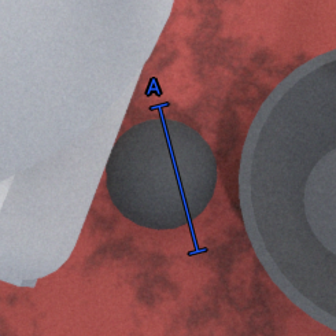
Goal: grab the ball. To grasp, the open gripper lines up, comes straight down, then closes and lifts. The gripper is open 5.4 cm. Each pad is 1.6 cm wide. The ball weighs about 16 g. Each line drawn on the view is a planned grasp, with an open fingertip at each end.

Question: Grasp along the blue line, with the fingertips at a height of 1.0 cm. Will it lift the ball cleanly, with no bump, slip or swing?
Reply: Yes
